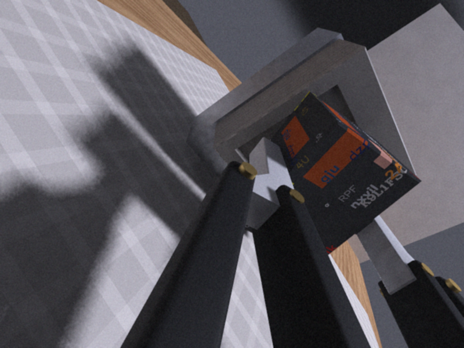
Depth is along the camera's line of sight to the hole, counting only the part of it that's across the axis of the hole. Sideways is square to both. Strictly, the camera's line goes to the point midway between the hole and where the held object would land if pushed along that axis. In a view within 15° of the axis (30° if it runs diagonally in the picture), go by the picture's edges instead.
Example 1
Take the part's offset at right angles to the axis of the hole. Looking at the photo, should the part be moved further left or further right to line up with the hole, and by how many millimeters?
Further right, 1.9 mm
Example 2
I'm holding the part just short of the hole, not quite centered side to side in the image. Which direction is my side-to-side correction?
Rightward.
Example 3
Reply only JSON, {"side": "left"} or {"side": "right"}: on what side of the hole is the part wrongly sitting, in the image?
{"side": "left"}
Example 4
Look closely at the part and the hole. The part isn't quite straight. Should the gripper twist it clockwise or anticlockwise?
clockwise
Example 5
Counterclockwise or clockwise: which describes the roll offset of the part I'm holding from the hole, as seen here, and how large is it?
Counterclockwise, 21°.
